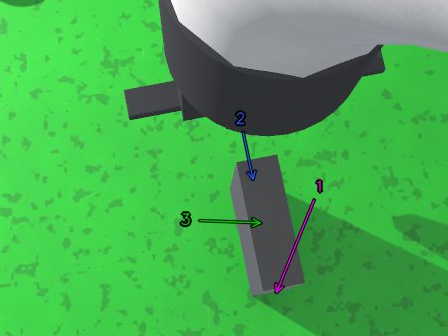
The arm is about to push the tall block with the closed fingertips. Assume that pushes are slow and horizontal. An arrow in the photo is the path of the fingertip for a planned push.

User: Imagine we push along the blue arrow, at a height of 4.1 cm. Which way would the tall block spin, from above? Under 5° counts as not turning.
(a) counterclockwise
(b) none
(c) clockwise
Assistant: b
